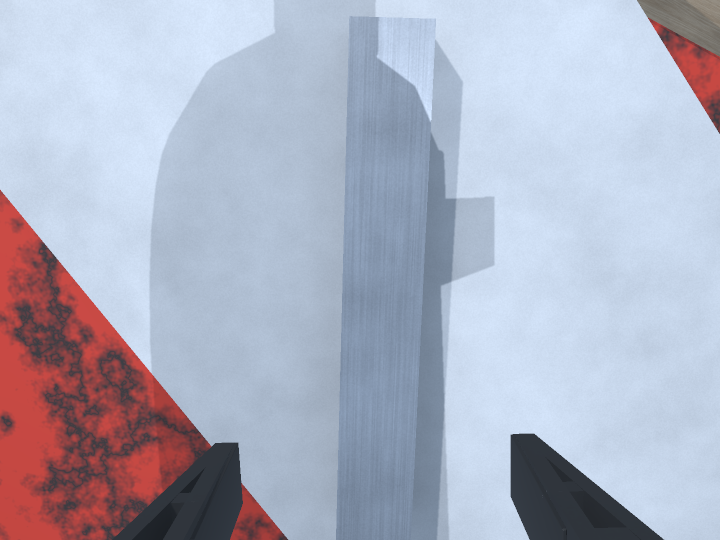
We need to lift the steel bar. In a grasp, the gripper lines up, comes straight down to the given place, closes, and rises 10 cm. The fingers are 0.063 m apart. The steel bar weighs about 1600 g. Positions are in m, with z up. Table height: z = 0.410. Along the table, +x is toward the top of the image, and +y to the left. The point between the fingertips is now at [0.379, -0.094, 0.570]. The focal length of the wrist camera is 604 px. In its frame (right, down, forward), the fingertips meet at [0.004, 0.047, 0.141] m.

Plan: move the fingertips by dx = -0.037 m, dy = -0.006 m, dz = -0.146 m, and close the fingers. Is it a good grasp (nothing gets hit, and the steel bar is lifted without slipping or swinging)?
No.
